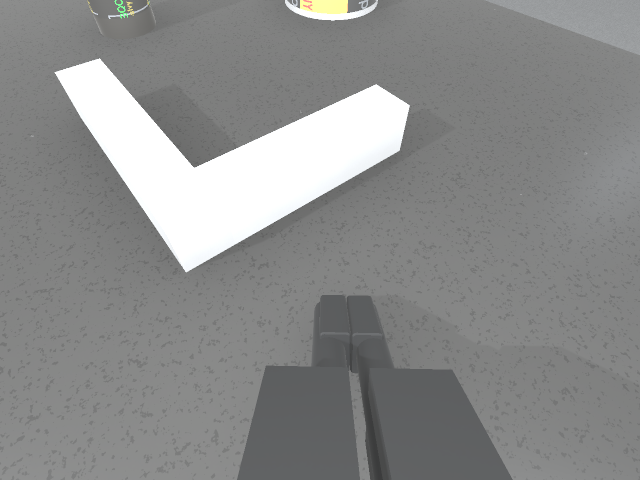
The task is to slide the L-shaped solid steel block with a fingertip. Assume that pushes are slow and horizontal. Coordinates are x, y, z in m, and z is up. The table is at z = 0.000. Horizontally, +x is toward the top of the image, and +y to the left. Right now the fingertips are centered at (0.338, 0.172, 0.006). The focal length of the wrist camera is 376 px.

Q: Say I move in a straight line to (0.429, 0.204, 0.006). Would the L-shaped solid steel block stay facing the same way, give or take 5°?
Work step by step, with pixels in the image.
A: The push goes from (345, 312) to (280, 158).
In the image, it goes mostly up.
The center of mass is at (211, 153). Projected to the push's height, it's at (215, 167).
The push's line passes right of the center of mass.
Pushing up, right of the center of mass, turns it counterclockwise.
Answer: No
